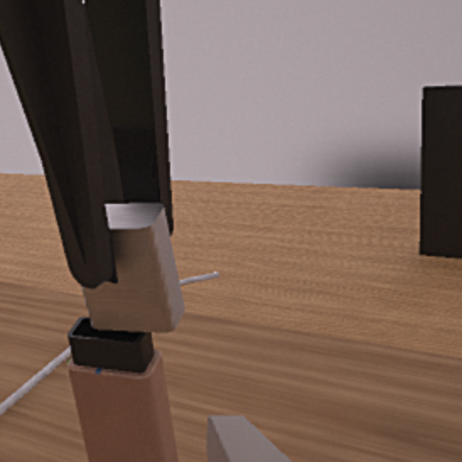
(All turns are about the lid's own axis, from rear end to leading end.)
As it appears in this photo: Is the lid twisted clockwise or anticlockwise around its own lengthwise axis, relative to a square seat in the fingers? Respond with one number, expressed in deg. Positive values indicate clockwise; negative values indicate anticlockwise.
-20

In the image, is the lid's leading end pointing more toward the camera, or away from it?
Away
